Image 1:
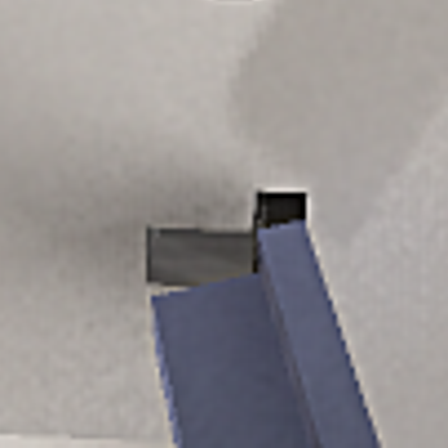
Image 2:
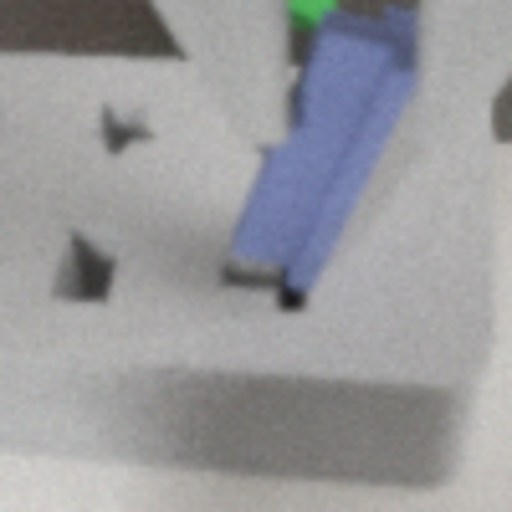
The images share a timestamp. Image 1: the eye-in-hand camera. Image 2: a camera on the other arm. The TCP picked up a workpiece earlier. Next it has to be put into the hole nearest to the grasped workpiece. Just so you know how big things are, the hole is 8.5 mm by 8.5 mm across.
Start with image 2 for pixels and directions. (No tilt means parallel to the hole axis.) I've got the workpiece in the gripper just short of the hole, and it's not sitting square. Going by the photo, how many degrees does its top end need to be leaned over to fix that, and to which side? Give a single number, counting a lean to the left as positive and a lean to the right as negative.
17°
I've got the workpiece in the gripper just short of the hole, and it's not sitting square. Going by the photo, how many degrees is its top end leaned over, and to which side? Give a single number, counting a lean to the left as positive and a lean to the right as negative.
-17°
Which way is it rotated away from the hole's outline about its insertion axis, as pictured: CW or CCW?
CCW
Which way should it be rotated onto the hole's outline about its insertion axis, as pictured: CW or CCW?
CW
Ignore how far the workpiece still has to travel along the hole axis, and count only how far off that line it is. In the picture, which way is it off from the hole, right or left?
right
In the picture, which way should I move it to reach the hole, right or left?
left
